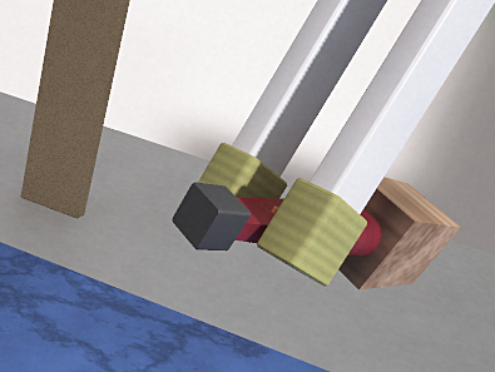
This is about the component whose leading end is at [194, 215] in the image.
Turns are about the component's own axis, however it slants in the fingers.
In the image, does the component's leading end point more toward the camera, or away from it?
toward

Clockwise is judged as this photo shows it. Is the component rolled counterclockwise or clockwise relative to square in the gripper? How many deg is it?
clockwise, 15 degrees
